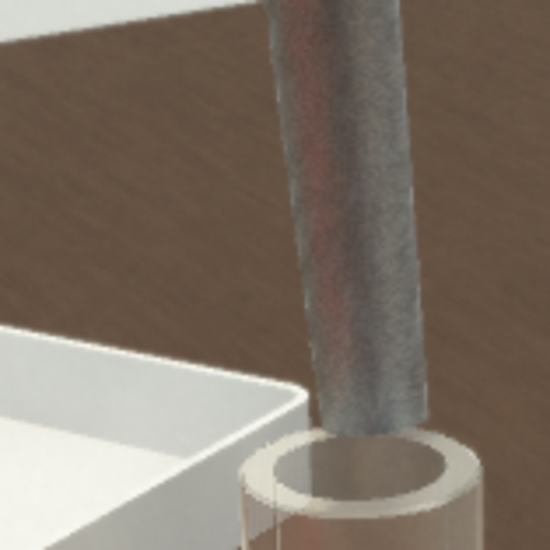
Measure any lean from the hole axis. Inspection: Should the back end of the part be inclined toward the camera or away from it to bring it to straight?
The back end should be inclined 7° toward the camera.
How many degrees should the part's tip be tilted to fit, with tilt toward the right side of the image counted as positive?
-4°
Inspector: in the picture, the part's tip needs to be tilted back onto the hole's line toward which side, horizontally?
Left
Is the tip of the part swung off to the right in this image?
Yes.
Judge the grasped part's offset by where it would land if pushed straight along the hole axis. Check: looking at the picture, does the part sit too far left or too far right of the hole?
Too far right
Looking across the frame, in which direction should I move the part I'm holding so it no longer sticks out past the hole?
To the left.
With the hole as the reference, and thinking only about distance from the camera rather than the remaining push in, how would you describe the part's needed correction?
Closer to the camera
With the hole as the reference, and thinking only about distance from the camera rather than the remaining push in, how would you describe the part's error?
Further from the camera than the target
